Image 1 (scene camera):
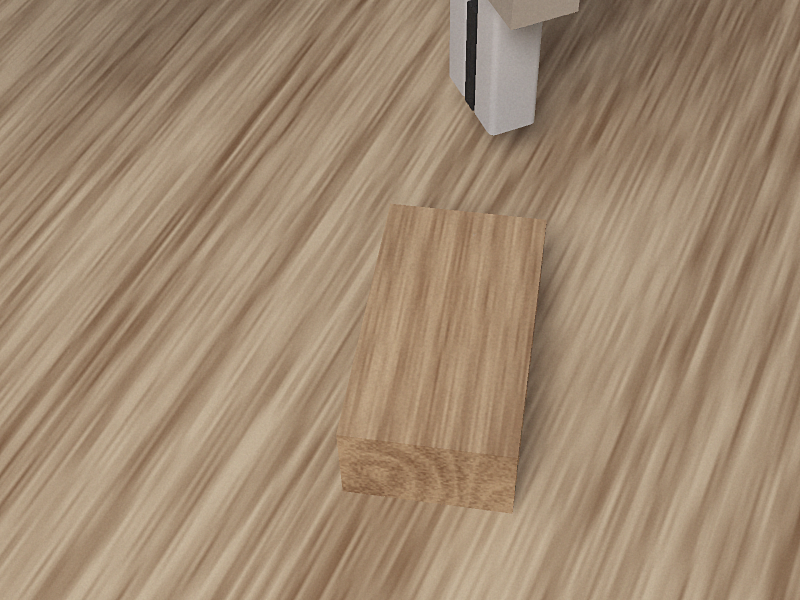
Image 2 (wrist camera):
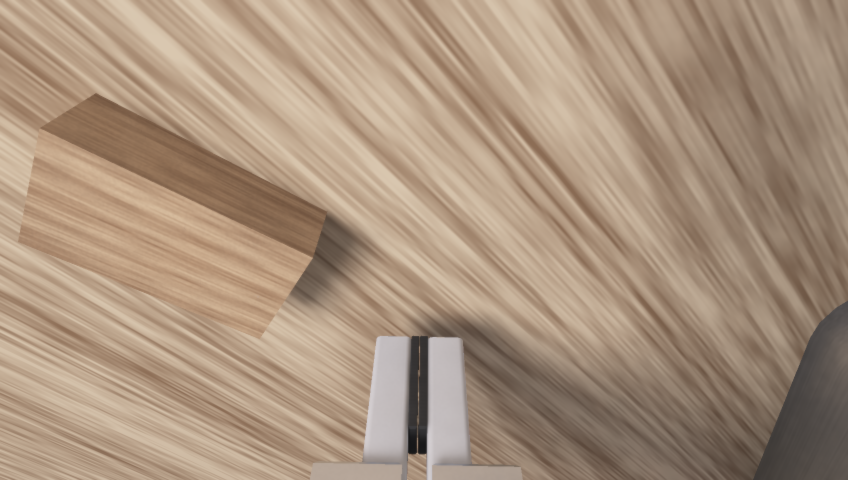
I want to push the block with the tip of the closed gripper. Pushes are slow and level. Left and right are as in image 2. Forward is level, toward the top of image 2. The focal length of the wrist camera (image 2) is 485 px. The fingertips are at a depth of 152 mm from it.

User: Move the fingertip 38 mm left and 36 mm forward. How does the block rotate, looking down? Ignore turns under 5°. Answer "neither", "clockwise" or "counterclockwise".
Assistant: counterclockwise

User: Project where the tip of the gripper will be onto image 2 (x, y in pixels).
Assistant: [277, 257]

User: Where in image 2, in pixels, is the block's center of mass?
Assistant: [184, 225]

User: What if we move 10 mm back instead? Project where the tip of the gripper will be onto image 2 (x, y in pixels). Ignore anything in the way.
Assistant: [419, 370]

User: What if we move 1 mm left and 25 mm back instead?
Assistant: [417, 397]

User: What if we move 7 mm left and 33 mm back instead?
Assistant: [398, 412]

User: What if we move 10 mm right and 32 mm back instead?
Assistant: [447, 411]
